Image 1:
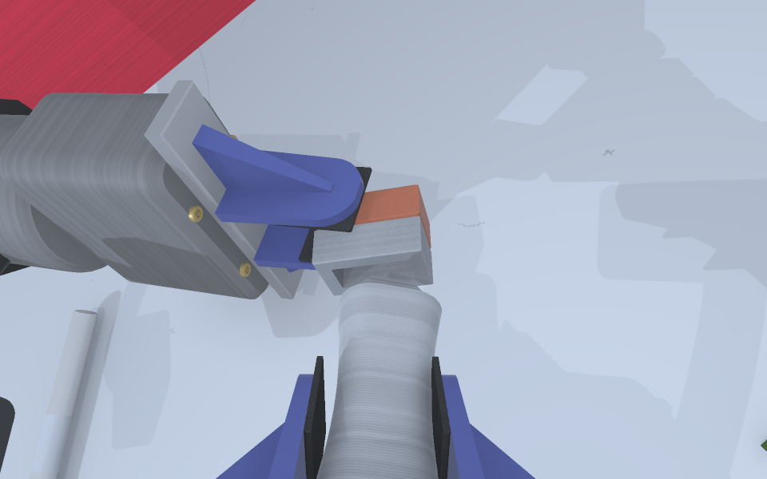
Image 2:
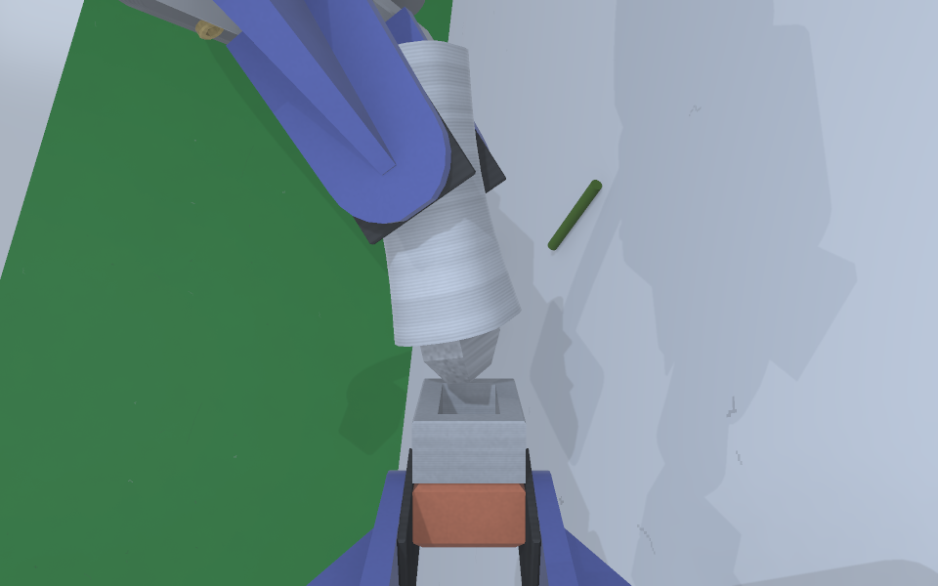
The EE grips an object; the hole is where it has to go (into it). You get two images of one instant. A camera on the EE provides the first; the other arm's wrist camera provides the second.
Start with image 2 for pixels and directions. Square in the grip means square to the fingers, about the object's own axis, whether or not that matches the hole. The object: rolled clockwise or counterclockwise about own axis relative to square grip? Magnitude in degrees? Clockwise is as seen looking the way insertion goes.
Clockwise, 10°
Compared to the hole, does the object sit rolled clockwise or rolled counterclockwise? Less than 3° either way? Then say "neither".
Clockwise
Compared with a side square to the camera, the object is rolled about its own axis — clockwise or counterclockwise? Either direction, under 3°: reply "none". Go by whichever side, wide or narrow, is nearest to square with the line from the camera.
Clockwise
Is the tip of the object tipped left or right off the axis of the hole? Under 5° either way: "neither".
Right
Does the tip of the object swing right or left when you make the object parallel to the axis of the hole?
Left
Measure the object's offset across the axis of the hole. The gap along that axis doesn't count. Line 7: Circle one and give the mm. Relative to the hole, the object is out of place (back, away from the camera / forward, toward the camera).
Back, away from the camera, 4.9 mm
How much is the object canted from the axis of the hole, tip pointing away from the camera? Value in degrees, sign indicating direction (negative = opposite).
1
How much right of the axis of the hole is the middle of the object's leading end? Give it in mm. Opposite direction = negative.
0.3
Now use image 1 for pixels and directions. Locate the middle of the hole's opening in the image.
[374, 274]
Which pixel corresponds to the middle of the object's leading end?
[391, 283]
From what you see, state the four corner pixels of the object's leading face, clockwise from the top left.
[373, 274], [412, 281], [408, 292], [370, 285]
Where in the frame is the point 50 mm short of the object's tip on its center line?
[379, 456]
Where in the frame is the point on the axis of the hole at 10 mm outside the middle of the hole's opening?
[374, 305]
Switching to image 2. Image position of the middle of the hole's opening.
[468, 397]
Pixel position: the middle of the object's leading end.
[470, 374]
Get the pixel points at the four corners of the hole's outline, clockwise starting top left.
[442, 382], [495, 382], [500, 414], [437, 414]
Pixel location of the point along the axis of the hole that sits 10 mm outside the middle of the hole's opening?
[468, 347]
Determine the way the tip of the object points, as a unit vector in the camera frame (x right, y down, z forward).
[0.21, 0.97, 0.14]
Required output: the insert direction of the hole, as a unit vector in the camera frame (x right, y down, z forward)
[0.00, 0.99, 0.12]
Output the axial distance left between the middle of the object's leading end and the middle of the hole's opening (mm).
3.4 mm
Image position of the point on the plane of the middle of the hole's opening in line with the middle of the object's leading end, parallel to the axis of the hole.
[470, 390]
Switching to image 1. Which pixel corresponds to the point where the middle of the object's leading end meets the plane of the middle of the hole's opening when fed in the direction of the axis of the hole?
[391, 273]
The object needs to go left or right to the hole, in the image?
Left
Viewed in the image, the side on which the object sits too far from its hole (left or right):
Right
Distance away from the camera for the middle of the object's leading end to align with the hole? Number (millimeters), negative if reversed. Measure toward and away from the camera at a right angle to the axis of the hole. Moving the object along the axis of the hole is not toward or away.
0.9
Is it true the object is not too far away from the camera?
Yes
